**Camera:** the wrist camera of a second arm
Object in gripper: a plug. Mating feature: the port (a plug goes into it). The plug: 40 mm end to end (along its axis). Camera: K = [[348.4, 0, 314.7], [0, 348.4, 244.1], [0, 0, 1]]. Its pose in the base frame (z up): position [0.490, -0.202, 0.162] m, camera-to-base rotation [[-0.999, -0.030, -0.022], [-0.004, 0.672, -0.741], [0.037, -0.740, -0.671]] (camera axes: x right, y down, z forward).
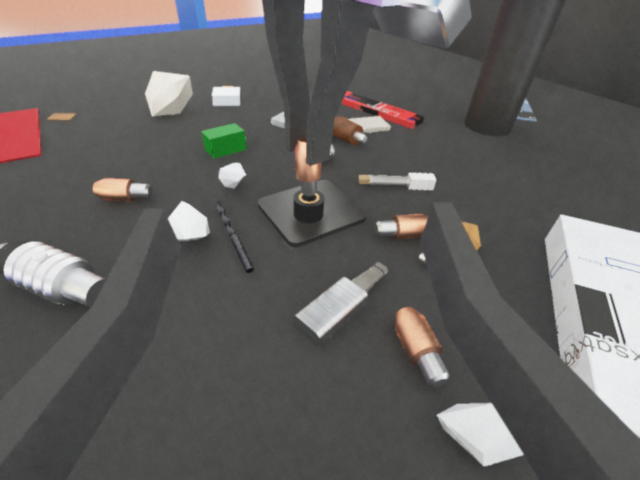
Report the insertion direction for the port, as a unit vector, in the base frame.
[0.00, 0.00, -1.00]

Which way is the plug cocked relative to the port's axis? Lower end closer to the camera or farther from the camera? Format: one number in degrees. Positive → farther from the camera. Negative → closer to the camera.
-1

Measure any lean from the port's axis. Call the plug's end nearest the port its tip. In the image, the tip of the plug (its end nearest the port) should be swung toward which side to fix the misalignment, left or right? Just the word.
left

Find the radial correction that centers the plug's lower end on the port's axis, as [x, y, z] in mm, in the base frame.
[0.0, -2.4, 0.0]

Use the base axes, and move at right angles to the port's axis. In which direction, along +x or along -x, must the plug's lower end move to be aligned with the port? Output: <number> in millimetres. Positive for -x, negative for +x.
0.0

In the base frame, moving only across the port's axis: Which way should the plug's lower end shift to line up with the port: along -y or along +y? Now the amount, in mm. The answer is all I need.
-y, 2.4 mm

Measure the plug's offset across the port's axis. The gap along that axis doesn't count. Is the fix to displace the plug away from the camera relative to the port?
Yes

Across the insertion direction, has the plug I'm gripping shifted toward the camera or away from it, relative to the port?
It has shifted toward the camera.

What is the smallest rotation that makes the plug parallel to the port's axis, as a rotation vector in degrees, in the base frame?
[-1, -3, 0]
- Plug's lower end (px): [309, 193]
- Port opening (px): [309, 197]
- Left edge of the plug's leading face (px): [303, 193]
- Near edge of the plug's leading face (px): [309, 196]
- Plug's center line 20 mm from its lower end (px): [308, 167]
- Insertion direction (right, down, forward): [-0.04, 0.74, 0.67]
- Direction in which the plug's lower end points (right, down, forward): [0.02, 0.75, 0.66]
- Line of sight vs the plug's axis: 57°
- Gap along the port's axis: 4.9 mm
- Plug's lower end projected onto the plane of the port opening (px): [309, 199]
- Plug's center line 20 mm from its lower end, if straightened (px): [309, 168]
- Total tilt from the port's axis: 3°
